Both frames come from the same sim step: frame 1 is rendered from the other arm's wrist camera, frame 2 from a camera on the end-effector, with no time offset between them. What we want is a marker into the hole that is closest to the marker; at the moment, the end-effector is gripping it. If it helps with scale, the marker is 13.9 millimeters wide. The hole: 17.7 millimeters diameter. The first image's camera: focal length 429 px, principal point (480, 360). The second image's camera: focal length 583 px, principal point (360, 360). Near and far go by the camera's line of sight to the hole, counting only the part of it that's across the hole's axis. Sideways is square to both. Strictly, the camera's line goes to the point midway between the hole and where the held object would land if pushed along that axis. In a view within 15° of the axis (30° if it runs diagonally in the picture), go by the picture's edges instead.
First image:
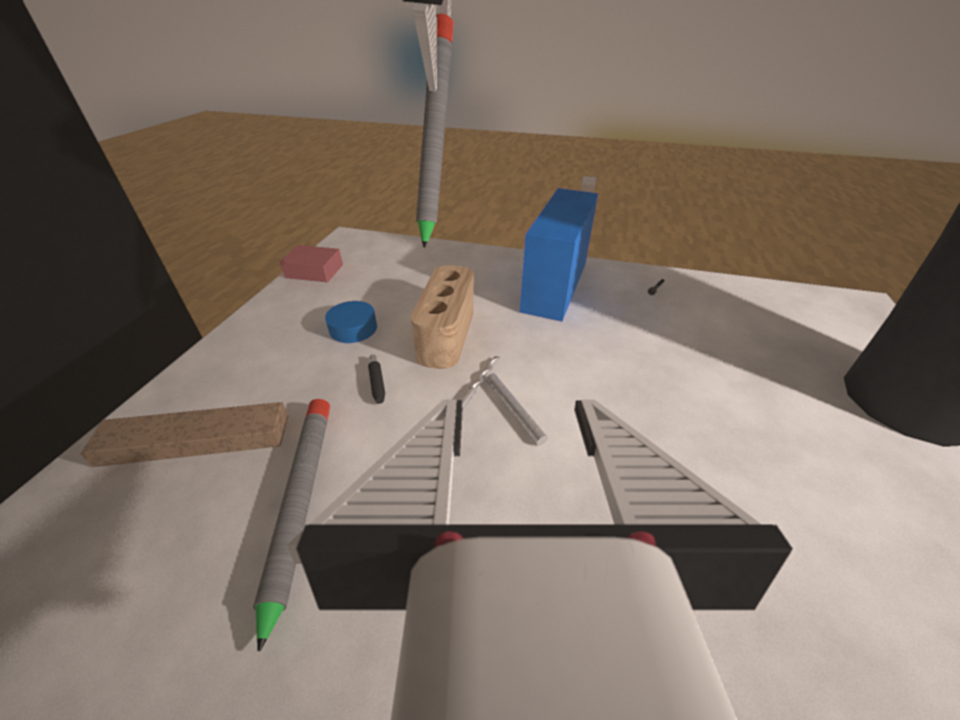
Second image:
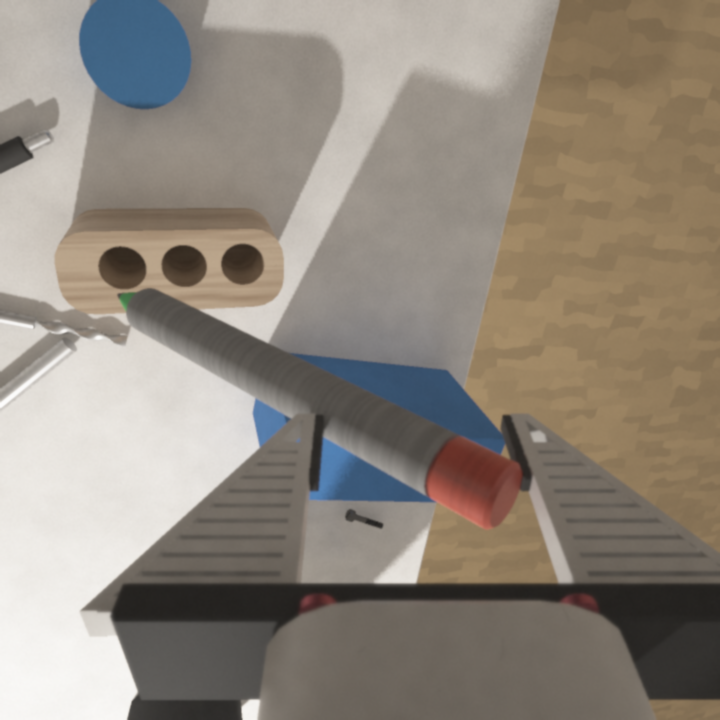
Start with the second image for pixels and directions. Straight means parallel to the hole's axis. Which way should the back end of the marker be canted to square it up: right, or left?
It should be canted left.
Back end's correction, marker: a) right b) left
b
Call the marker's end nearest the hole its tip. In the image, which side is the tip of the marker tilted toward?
Left
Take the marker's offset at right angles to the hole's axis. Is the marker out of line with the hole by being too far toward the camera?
Yes
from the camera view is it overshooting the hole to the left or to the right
to the right
